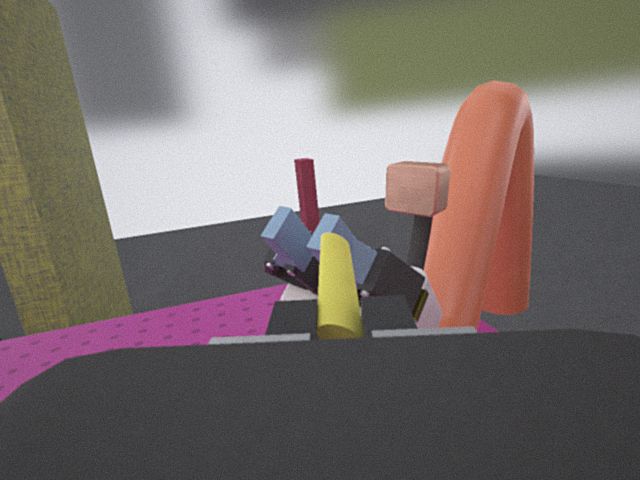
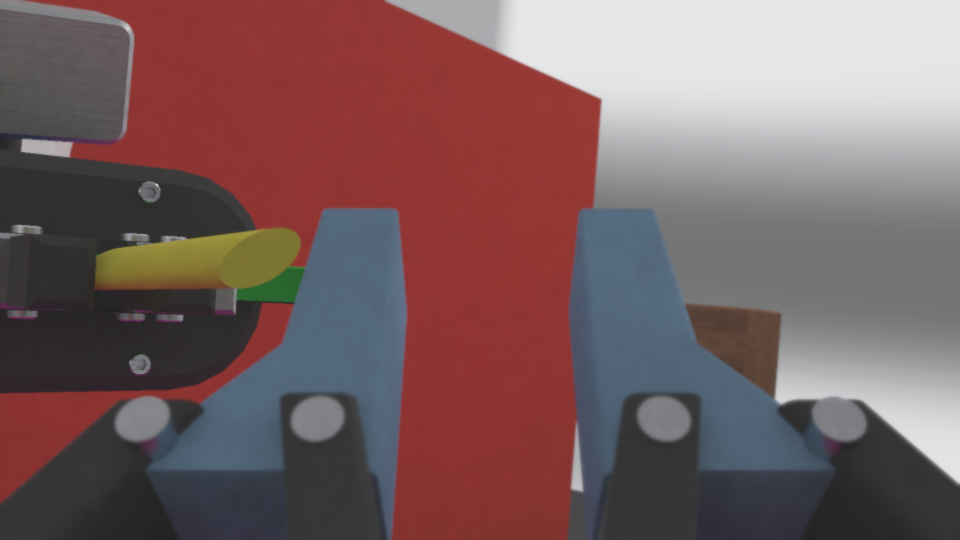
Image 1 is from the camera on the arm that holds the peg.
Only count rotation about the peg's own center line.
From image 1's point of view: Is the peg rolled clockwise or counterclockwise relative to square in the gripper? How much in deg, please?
30.0° clockwise

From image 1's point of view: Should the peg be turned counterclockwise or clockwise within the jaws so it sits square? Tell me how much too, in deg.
30.0° counterclockwise

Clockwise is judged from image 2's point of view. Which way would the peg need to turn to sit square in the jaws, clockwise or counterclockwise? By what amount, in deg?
30.0° clockwise

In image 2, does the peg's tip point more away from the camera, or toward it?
Toward

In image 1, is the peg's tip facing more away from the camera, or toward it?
Away
